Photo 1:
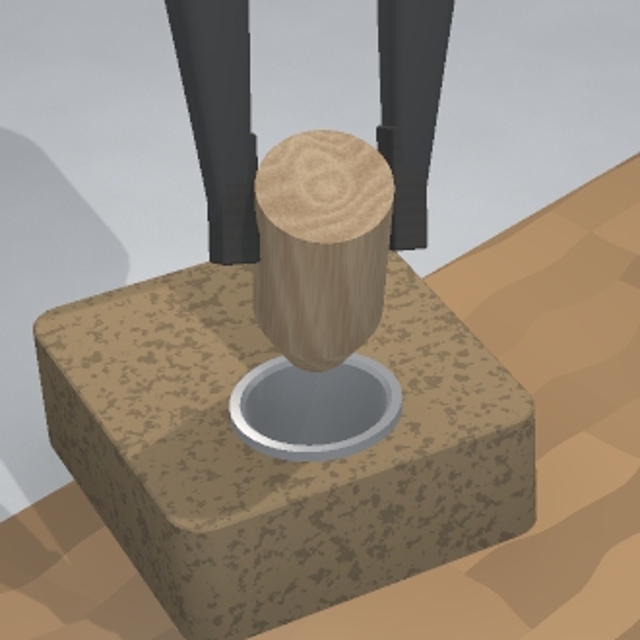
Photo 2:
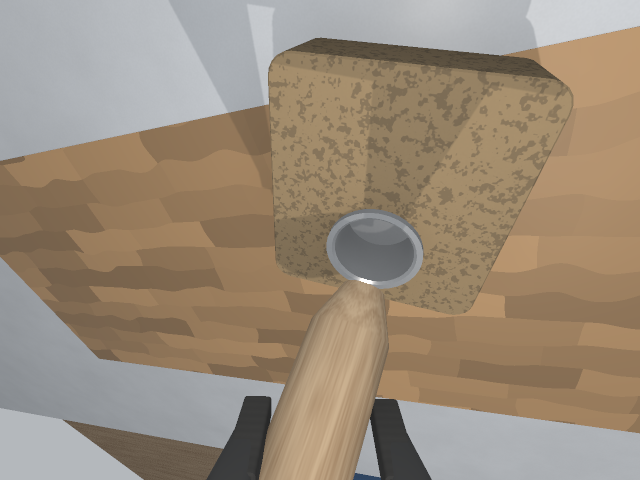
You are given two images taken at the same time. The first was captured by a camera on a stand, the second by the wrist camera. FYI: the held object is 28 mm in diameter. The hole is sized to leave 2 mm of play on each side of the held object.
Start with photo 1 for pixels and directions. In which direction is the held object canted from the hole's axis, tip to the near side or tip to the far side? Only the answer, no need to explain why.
Far side

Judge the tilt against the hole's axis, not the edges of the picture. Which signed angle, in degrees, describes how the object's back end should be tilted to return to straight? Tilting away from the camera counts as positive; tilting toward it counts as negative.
+24°

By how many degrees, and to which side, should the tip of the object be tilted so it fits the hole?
4° to the right

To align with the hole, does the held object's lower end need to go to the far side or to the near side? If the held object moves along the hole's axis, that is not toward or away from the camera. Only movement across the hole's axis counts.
Far side

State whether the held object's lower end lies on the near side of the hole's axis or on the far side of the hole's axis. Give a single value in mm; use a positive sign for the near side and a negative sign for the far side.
3
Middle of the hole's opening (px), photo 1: (316, 399)
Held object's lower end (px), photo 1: (316, 342)
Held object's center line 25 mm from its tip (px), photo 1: (319, 283)
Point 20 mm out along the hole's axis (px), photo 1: (310, 328)
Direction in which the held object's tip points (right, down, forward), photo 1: [-0.20, 0.53, 0.82]
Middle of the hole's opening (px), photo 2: (372, 253)
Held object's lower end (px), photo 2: (363, 290)
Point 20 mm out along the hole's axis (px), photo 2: (364, 288)
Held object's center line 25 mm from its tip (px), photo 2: (341, 357)
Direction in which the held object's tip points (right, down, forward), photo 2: [0.36, -0.82, 0.44]
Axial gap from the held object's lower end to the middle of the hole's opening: 18 mm
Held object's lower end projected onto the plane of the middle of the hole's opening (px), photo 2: (371, 259)
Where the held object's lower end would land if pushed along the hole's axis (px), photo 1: (321, 406)
